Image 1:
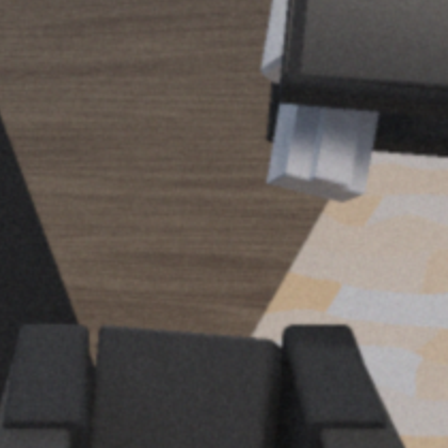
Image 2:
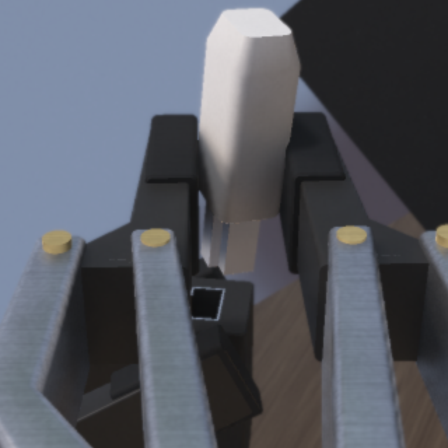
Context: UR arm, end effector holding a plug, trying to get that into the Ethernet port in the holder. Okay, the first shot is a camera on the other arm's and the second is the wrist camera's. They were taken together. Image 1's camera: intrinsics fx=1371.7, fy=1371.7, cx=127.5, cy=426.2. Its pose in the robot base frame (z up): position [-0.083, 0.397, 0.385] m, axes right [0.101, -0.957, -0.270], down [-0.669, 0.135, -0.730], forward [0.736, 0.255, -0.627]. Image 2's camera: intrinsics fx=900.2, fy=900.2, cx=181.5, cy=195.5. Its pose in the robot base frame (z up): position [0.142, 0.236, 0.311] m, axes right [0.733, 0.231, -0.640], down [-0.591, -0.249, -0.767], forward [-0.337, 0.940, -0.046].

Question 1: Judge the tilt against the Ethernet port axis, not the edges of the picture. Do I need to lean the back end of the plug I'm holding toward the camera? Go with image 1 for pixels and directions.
Yes.

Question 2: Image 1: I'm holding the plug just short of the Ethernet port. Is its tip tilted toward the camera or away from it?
Toward the camera.

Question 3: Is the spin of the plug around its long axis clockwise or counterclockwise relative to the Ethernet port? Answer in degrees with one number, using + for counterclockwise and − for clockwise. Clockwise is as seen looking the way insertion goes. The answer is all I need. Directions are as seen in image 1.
27

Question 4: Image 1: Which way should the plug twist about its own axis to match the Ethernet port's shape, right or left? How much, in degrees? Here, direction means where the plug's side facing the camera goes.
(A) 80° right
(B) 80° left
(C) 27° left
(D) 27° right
C

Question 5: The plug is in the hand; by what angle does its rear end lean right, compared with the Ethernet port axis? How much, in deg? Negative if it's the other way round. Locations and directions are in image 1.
4

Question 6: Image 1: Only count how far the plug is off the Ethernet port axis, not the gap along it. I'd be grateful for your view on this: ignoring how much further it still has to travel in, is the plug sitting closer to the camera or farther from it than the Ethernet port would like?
farther

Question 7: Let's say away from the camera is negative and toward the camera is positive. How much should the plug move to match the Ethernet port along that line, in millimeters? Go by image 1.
+5.8 mm
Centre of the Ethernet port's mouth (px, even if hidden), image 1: (196, 337)
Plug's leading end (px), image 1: (315, 189)
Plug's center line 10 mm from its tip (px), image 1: (327, 117)
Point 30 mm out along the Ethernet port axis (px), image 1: (217, 109)
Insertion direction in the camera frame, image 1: [-0.09, 1.00, 0.02]
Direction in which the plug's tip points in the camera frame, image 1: [-0.17, 0.98, -0.07]
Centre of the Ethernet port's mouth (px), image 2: (205, 303)
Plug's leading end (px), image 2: (228, 257)
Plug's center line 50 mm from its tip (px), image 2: (254, 38)
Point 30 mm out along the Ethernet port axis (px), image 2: (203, 192)
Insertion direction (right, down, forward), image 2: [0.02, 0.88, 0.47]
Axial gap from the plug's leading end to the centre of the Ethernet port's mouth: 21.5 mm
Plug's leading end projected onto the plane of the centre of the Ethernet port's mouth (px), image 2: (228, 339)
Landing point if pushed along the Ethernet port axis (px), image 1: (300, 348)

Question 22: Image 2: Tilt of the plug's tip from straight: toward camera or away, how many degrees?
Away, 4°
